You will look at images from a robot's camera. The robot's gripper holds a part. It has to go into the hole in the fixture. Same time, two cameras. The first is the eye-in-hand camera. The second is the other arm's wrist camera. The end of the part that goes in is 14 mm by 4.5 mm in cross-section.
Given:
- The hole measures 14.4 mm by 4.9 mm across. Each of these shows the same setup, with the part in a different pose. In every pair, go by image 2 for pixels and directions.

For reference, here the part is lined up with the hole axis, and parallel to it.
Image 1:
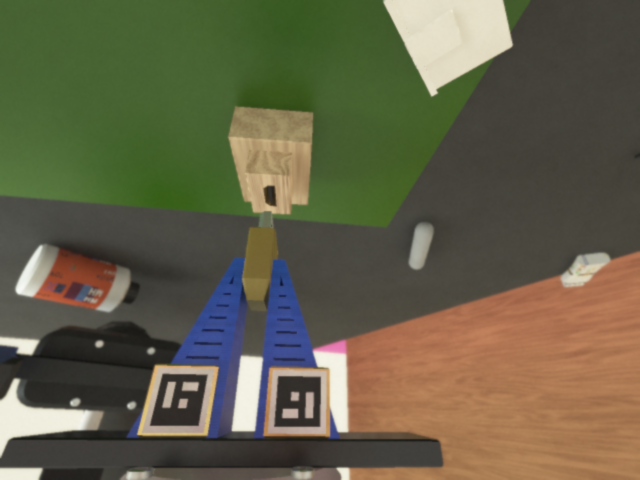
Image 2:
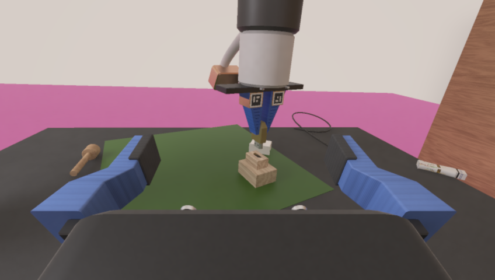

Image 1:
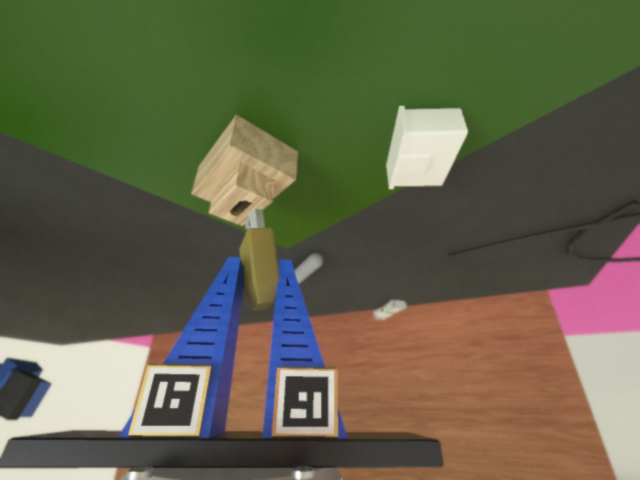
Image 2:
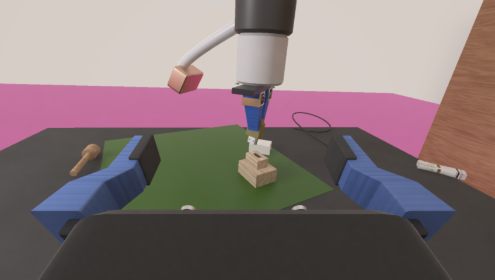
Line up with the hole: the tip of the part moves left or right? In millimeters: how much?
Right, 8.4 mm
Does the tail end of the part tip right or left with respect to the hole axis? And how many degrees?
Right, 11 degrees
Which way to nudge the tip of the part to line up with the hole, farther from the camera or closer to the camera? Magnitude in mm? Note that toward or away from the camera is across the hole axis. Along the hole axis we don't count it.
Closer, 11.7 mm
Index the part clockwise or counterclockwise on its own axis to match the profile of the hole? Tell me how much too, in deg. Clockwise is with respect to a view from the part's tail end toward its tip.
Clockwise, 19 degrees

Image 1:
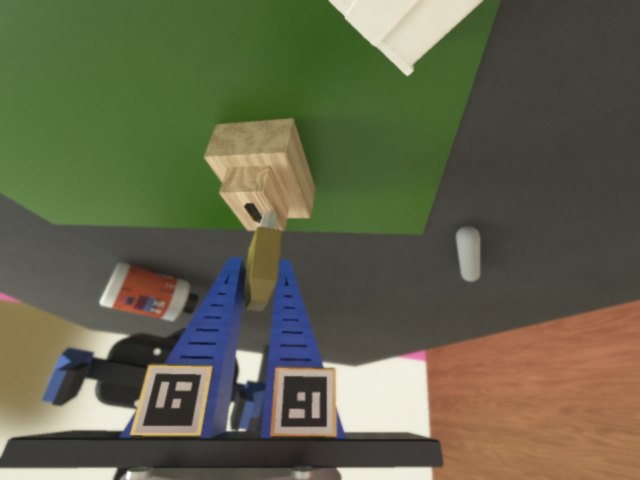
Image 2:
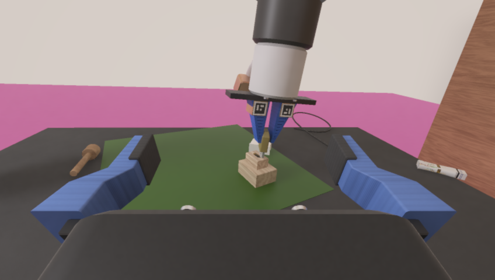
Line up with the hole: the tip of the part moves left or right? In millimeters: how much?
Left, 5.5 mm
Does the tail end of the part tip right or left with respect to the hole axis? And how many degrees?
Right, 5 degrees
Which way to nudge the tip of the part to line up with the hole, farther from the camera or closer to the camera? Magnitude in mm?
Farther, 0.6 mm
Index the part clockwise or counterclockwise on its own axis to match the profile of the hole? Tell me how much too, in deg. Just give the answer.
Counterclockwise, 31 degrees
